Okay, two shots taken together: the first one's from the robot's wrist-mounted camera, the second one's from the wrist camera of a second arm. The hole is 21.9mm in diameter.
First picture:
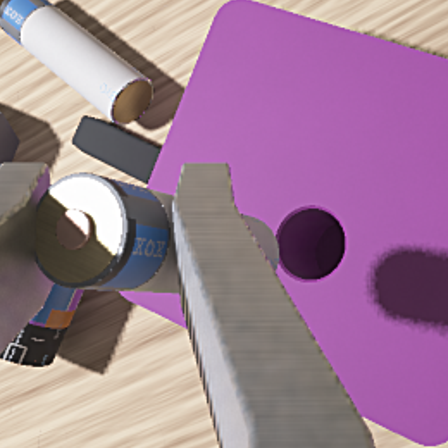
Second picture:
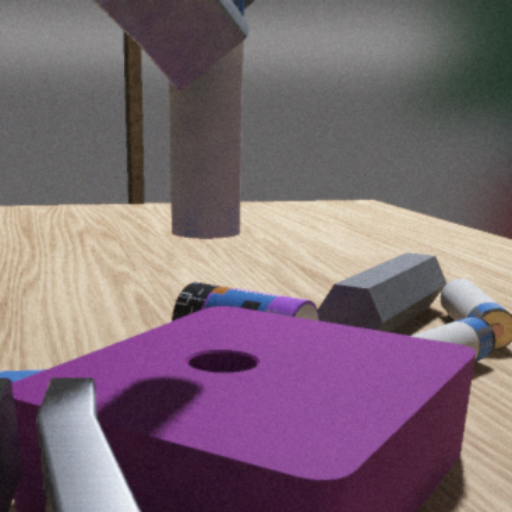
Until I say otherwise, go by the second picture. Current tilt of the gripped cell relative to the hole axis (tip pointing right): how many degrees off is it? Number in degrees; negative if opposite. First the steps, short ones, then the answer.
Tip at (205, 233)
30 mm back along its center line: (205, 128)
If it were straight, that would be at (206, 128)
The difference has a component of 0.9 px left
At about 3.45 px/mm, that's 0.9 / 3.45 = 0.3 mm
Its back end leans asin(0.3 / 30) = 1° that way, so its tip points right
Answer: 1
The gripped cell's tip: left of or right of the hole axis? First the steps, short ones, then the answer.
Tip at (205, 233), hole at (222, 360)
Gap along the axis ≈ 38.5 mm
Pushed straight in, it lands at (204, 355)
Its miss has a component of 17.8 px left
Scale that way ≈ 3.12 px/mm
Offset = 17.8 / 3.12 = 5.7 mm
Answer: left
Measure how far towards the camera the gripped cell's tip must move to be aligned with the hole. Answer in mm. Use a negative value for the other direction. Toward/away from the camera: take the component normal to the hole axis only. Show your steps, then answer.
The second picture: tip at (205, 233), hole at (222, 360)
The first picture: tip at (242, 255), hole at (310, 243)
Let g be the gap along the axis, d the offset away from the second picture's camera, and s the offset to the right in the second picture
s ≈ -5.7 mm
In the second picture it looks 38.3 mm out along the axis: 0.95 g + 0.31 d = 38.3
In the first picture it looks 16.3 mm out along the axis: 0.35 g + 0.85 d + 0.38 s = 16.3
Solving: g = 38.4 mm, d = 5.9 mm
Answer: 5.9
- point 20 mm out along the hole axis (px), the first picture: (285, 237)
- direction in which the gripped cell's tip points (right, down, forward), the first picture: [0.35, 0.12, 0.93]
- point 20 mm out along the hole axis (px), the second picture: (223, 298)
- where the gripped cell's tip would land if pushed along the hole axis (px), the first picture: (295, 265)
